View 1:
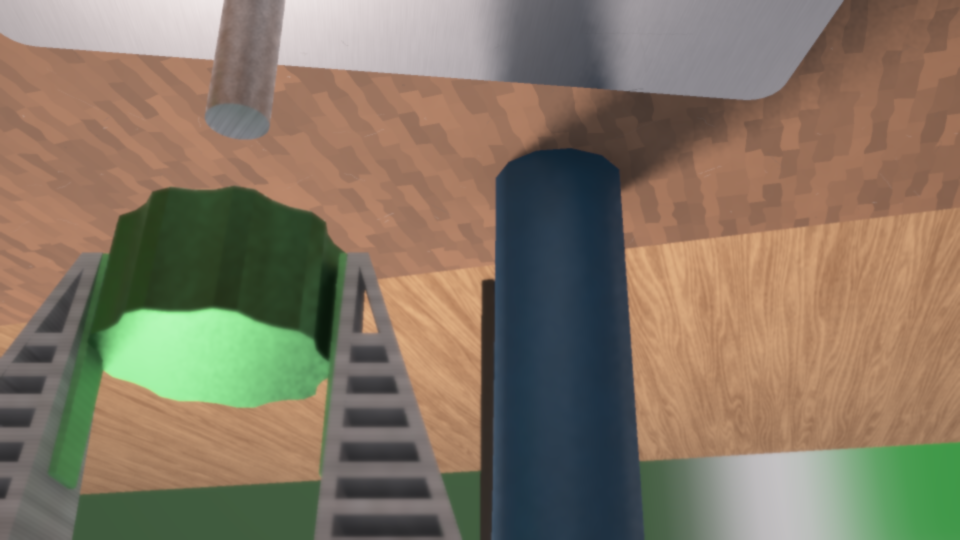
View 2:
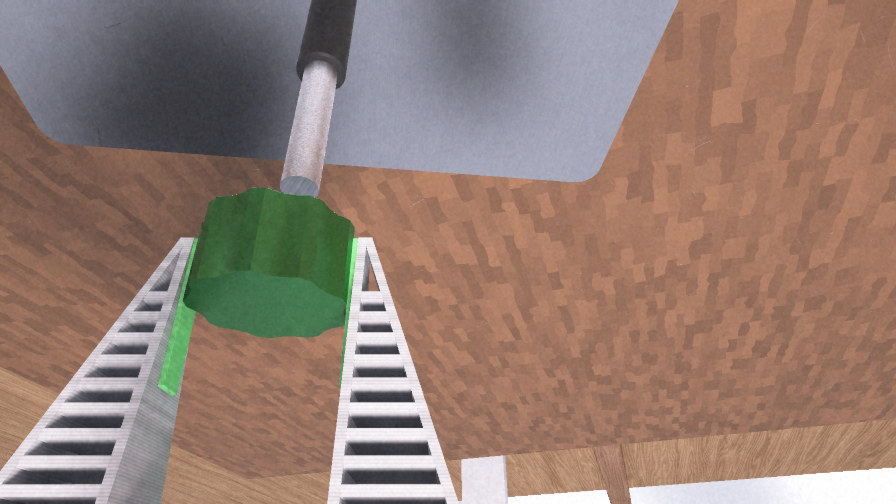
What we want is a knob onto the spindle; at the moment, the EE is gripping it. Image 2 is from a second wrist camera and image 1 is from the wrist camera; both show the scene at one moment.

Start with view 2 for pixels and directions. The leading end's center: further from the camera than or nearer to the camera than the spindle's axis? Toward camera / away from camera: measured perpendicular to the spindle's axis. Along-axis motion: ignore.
Nearer
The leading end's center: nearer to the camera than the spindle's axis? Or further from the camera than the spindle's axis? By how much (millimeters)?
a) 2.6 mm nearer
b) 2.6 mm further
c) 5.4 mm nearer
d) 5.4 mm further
c
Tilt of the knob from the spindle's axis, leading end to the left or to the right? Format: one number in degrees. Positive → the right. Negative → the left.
-1
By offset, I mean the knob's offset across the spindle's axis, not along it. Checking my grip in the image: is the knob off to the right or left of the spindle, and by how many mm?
Left, 1.9 mm
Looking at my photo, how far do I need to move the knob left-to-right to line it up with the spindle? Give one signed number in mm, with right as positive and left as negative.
+1.9 mm
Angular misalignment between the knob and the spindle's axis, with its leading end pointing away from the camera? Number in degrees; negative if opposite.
-5
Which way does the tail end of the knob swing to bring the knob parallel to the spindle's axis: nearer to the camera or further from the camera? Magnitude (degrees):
5 deg nearer
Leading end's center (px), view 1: [234, 247]
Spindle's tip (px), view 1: [237, 122]
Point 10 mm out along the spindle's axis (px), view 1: [228, 186]
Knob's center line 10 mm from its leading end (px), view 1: [223, 314]
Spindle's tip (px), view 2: [299, 188]
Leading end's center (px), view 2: [281, 230]
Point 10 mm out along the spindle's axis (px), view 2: [292, 224]
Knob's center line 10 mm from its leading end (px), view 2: [274, 275]
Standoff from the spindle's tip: 16.0 mm
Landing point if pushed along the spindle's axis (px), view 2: [293, 171]
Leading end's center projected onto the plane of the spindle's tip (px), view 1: [248, 145]
